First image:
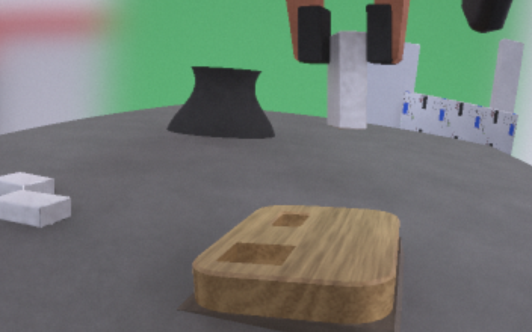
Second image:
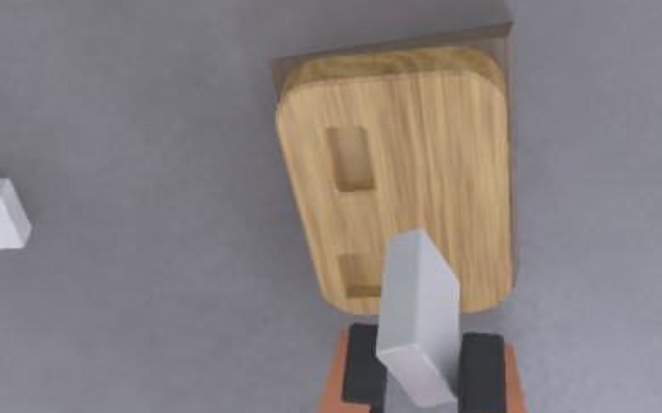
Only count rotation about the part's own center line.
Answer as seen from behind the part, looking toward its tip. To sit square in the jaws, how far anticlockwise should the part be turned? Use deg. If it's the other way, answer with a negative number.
-30
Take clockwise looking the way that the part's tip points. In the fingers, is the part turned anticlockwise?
yes
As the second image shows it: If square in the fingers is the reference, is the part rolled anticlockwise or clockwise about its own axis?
anticlockwise
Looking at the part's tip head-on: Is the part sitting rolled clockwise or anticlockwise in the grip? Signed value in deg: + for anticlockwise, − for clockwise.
-30
